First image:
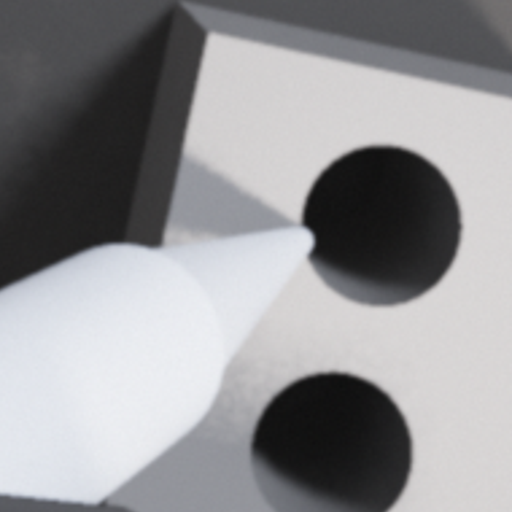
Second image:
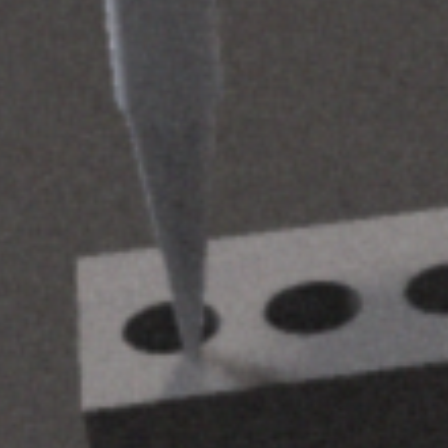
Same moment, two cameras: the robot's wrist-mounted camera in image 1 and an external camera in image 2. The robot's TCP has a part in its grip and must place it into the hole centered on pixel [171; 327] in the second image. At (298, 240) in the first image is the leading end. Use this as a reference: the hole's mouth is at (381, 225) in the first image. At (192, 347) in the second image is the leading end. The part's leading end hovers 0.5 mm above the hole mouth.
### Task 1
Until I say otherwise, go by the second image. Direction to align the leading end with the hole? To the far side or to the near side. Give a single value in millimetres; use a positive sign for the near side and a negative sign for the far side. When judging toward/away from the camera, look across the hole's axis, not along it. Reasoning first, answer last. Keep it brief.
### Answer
Leading end at (192, 347), hole at (171, 327)
Gap along the axis ≈ 0.5 mm
Pushed straight in, it lands at (193, 350)
Its miss has a component of 26.4 px to the near side
Scale that way ≈ 4.21 px/mm
Offset = 26.4 / 4.21 = 6.3 mm
Answer: -6.3
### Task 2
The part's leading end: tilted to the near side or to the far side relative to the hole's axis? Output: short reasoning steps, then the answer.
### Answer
If it were straight, the part would be seen about 58° from end-on
It's seen about 40° from end-on
Its back end leans 58 - 40 = 18° to the near side, so its leading end points to the far side
Answer: far side
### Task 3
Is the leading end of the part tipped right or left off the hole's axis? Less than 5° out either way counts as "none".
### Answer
none
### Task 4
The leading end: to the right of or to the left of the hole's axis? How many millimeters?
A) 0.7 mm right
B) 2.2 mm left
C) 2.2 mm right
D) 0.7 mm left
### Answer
C
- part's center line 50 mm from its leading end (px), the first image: (104, 360)
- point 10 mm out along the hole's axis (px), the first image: (399, 244)
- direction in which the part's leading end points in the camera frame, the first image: [0.30, 0.02, 0.95]
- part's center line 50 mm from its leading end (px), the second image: (167, 67)
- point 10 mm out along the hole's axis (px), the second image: (160, 259)
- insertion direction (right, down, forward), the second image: [0.10, 0.78, 0.62]
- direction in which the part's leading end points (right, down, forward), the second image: [-0.01, 0.55, 0.84]
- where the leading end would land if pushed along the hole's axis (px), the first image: (297, 239)
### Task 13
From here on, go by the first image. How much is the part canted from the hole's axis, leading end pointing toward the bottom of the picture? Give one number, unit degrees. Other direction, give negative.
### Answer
0
